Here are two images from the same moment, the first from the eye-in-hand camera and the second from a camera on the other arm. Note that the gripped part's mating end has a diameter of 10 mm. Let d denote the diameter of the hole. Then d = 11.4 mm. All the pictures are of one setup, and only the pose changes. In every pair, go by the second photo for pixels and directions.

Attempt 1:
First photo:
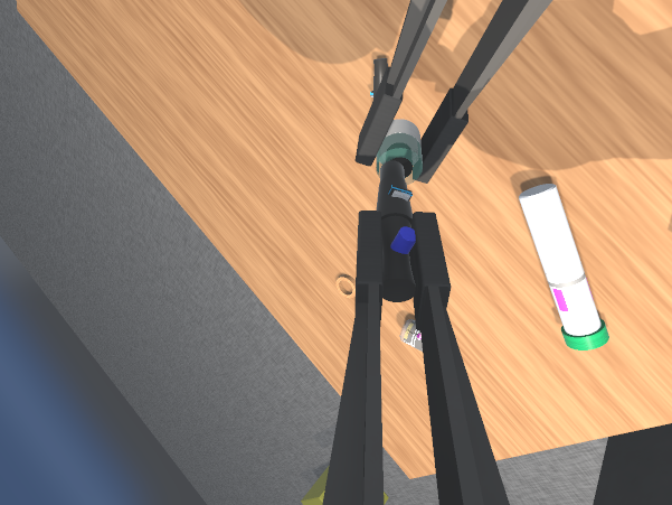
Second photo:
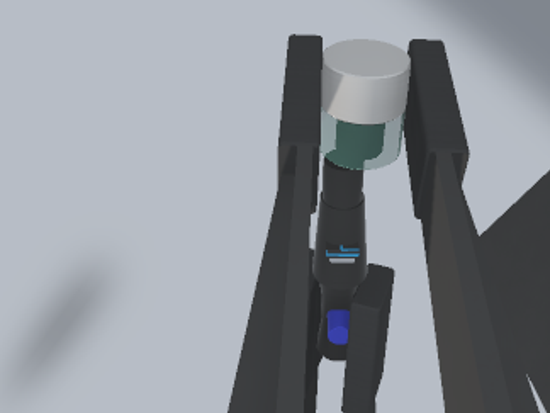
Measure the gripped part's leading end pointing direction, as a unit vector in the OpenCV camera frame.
[-0.01, -0.87, -0.48]

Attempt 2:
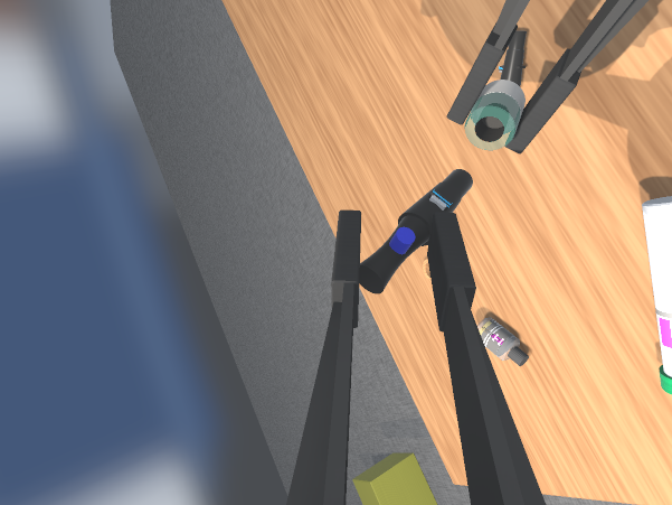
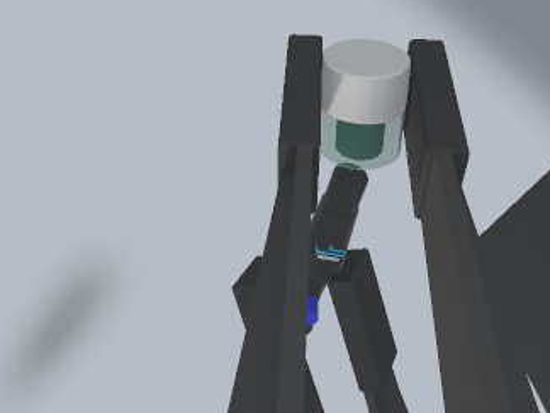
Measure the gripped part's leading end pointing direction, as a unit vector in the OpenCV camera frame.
[0.23, -0.80, -0.55]

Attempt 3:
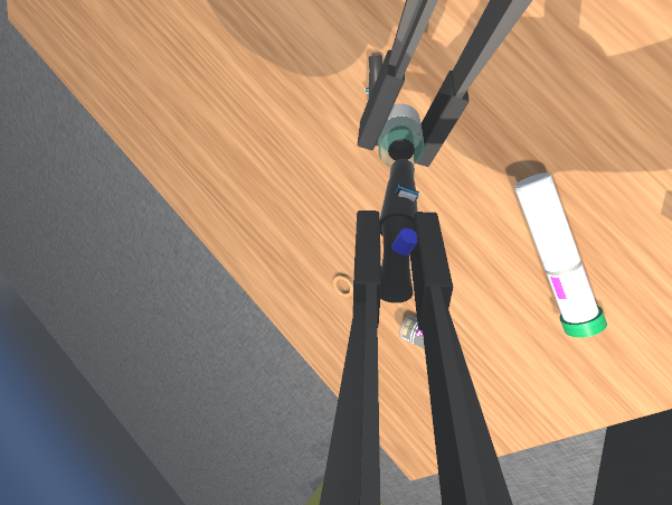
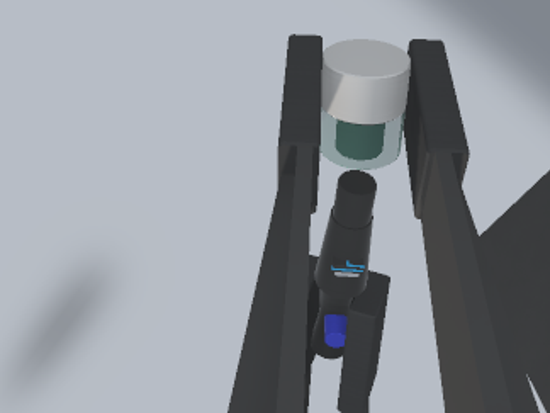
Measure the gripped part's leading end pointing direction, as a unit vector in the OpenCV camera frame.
[0.07, -0.83, -0.56]

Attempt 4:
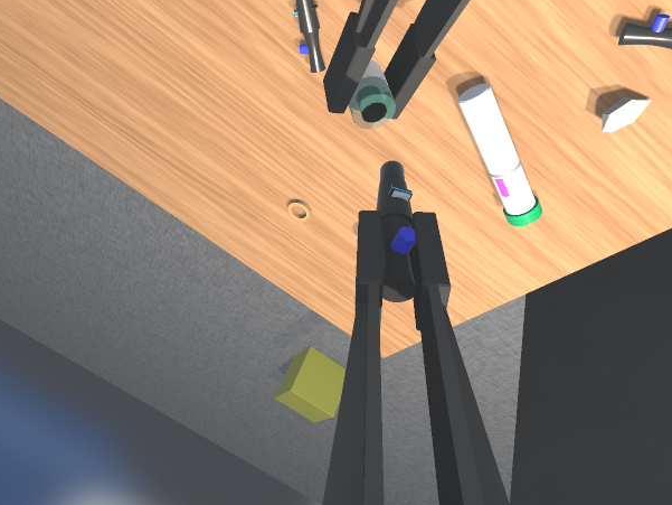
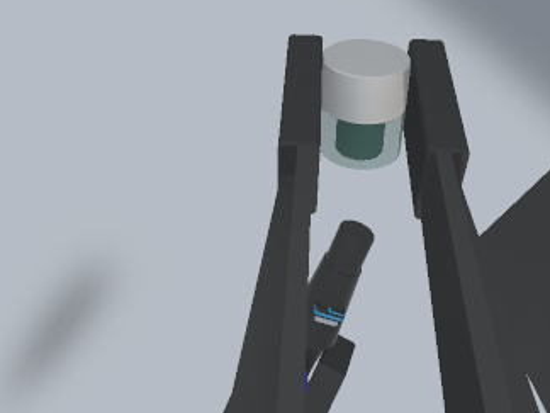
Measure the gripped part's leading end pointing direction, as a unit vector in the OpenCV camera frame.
[0.33, -0.88, -0.35]

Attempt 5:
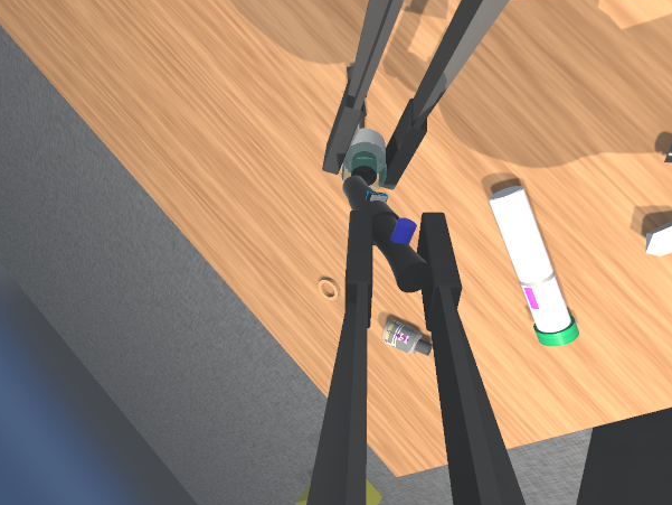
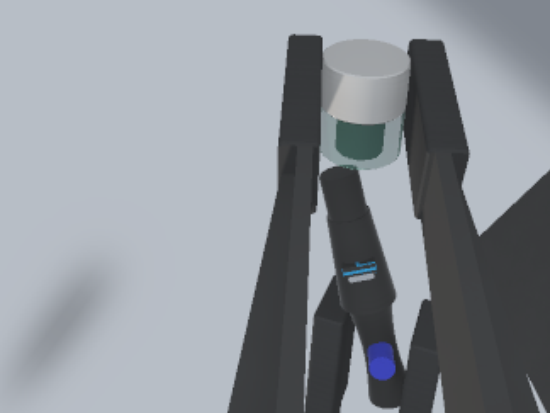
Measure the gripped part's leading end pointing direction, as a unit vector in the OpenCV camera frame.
[-0.24, -0.95, -0.22]
